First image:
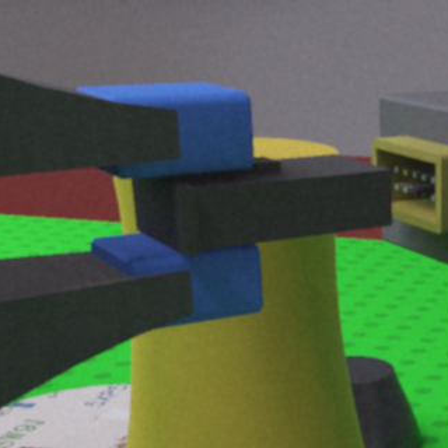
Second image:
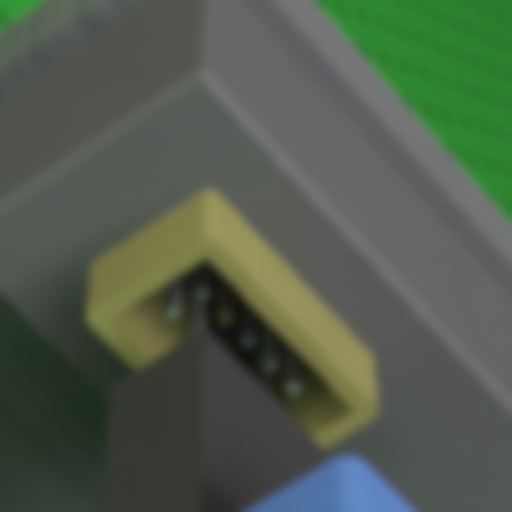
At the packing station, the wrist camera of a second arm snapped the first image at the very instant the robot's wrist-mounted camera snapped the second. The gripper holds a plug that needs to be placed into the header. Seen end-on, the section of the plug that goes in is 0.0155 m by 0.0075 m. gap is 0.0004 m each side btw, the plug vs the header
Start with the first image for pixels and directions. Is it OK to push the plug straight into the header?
Yes. It's lined up and straight, so guide it straight in.

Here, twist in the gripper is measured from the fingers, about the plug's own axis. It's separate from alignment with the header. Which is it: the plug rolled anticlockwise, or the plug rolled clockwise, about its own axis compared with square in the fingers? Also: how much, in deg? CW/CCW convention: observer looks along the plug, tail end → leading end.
0°
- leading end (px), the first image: x=364, y=188
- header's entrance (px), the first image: x=405, y=184
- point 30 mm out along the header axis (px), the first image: x=202, y=205
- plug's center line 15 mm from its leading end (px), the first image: x=264, y=199
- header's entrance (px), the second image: x=233, y=365
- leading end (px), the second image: x=233, y=429
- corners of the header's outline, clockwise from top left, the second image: x=108, y=319, x=206, y=256, x=356, y=410, x=259, y=468
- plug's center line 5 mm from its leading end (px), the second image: x=233, y=483
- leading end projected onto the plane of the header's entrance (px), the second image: x=233, y=364
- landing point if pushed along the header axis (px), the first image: x=404, y=184
